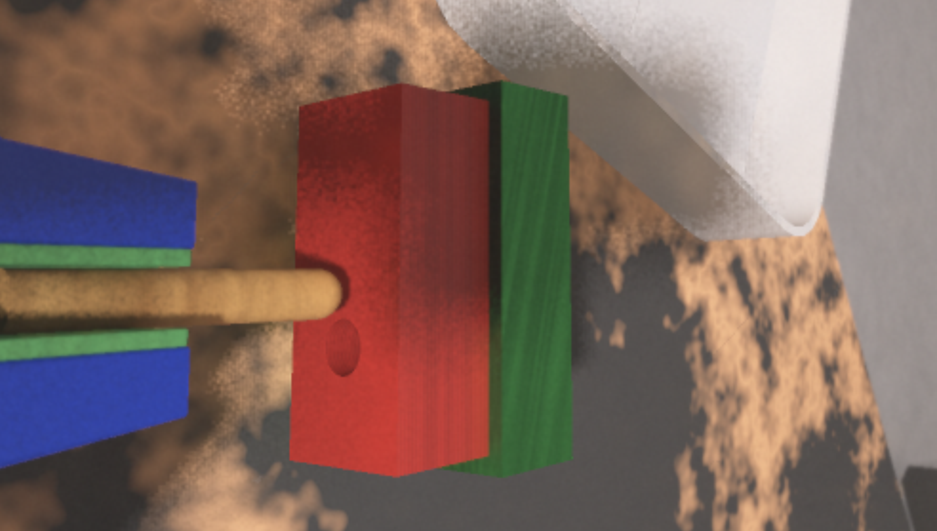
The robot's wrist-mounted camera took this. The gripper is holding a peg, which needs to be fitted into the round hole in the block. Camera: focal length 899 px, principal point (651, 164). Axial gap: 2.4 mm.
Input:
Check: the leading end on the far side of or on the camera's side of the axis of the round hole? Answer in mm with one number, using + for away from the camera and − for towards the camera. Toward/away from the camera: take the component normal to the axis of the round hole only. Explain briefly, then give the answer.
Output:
Leading end at (337, 293), round hole at (342, 347)
Gap along the axis ≈ 2.4 mm
Pushed straight in, it lands at (352, 293)
Its miss has a component of 9.9 px towards the camera
Scale that way ≈ 4.83 px/mm
Offset = 9.9 / 4.83 = 2.0 mm
Answer: -2.0
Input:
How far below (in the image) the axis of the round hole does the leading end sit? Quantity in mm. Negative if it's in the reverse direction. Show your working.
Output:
Leading end at (337, 293), round hole at (342, 347)
Gap along the axis ≈ 2.4 mm
Pushed straight in, it lands at (352, 293)
Its miss has a component of 53.8 px up in the image
Scale that way ≈ 7.86 px/mm
Offset = 53.8 / 7.86 = 6.8 mm
Answer: -6.8
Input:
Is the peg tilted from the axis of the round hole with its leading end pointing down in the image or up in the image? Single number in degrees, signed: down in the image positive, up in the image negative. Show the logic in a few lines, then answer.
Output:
Leading end at (337, 293)
30 mm back along its center line: (77, 299)
If it were straight, that would be at (77, 300)
The difference has a component of 0.3 px up in the image
At about 10.13 px/mm, that's 0.3 / 10.13 = 0.0 mm
Its back end leans asin(0.0 / 30) = 0° that way
Answer: 0
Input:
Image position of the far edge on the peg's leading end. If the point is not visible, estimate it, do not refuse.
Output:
(330, 294)
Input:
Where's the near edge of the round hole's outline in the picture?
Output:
(360, 347)
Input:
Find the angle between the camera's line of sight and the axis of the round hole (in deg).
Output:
54°
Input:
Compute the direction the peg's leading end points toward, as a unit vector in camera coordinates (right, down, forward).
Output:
[0.58, 0.10, 0.81]
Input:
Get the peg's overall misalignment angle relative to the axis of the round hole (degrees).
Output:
0°
